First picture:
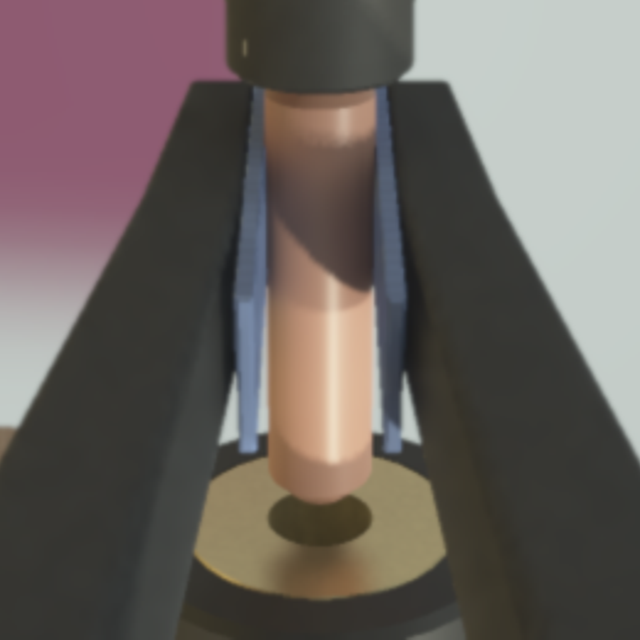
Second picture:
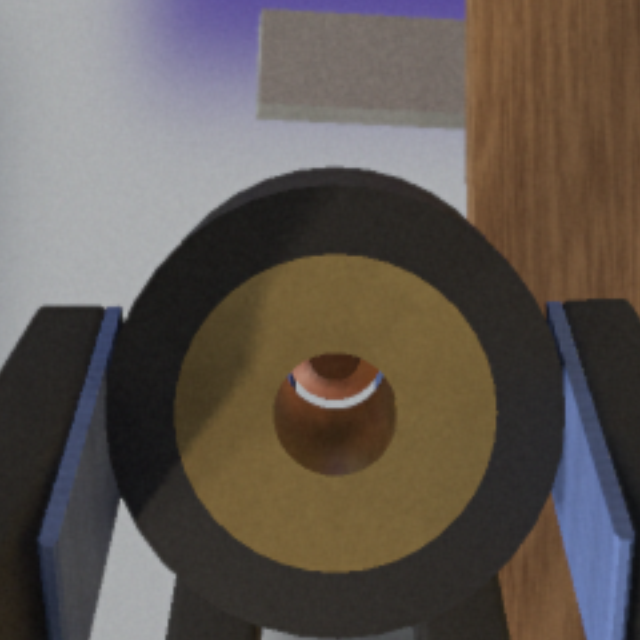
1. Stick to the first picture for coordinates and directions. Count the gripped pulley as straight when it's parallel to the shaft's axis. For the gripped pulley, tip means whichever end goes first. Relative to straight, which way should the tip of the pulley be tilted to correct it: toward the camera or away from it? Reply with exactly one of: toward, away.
toward
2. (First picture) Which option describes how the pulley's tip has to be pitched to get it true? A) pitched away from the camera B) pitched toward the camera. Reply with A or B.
B
